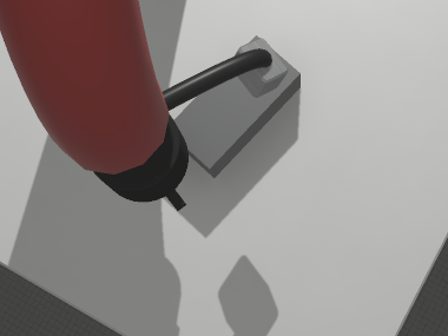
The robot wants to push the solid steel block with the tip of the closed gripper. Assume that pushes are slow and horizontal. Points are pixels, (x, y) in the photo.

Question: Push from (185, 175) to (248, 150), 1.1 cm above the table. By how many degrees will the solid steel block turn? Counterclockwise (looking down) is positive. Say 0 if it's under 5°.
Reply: 17
